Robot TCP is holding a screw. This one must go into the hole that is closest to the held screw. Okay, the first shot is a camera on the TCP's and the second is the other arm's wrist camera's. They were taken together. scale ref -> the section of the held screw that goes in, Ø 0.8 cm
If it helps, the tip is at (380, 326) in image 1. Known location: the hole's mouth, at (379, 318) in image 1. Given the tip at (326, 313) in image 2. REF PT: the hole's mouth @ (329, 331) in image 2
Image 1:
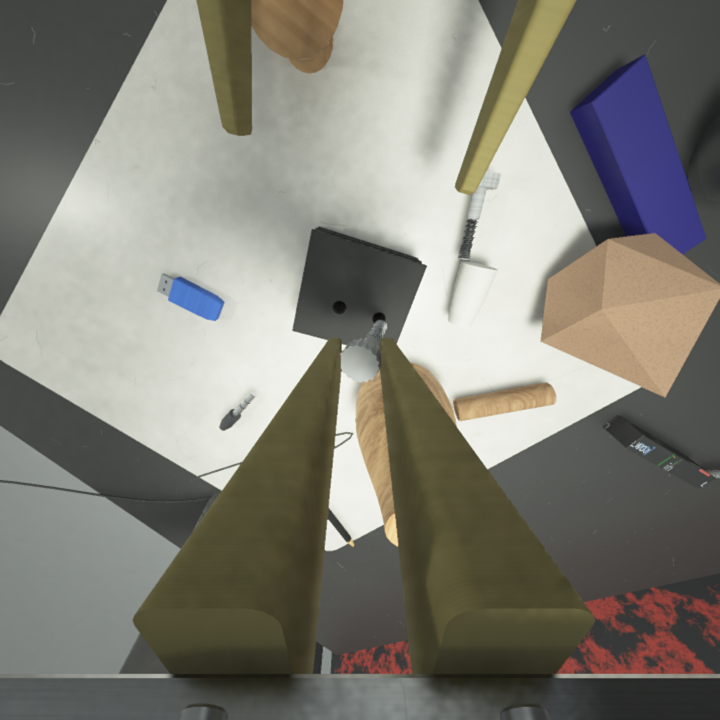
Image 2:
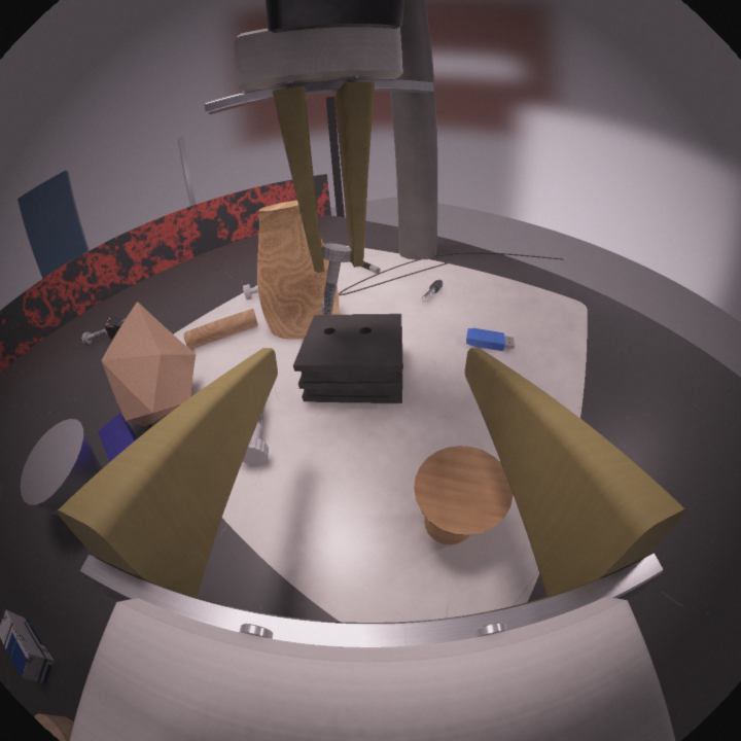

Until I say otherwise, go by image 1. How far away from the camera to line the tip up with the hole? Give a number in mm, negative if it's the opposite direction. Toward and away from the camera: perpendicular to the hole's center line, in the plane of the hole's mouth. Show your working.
Image 1: tip at (380, 326), hole at (379, 318)
Image 2: tip at (326, 313), hole at (329, 331)
Let g be the gap along the axis, d the offset away from image 1's camera, and s the offset to the right in image 1
s ≈ 0.2 mm
In image 1 it looks 4.4 mm out along the axis: 0.34 g + 0.94 d = 4.4
In image 2 it looks 12.7 mm out along the axis: 0.85 g + 0.51 d - 0.11 s = 12.7
Solving: g = 15.5 mm, d = -0.9 mm
=> 0.9
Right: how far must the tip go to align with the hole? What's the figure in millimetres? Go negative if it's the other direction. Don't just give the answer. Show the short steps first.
Tip at (380, 326), hole at (379, 318)
Gap along the axis ≈ 15.5 mm
Pushed straight in, it lands at (379, 317)
Its miss has a component of 0.3 px right
Scale that way ≈ 1.56 px/mm
Offset = 0.3 / 1.56 = 0.2 mm
=> -0.2
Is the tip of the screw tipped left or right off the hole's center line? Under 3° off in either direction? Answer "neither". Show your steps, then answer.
Tip at (380, 326)
30 mm back along its center line: (368, 347)
If it were straight, that would be at (384, 347)
The difference has a component of 16.1 px left
At about 1.99 px/mm, that's 16.1 / 1.99 = 8.1 mm
Its back end leans asin(8.1 / 30) = 16° that way, so its tip points right
=> Right
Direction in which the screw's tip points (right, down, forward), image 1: [0.27, -0.47, 0.84]
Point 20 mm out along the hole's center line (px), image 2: (325, 306)
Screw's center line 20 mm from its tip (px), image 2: (330, 286)
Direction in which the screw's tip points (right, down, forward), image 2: [-0.21, 0.79, 0.57]
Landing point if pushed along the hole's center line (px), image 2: (329, 331)
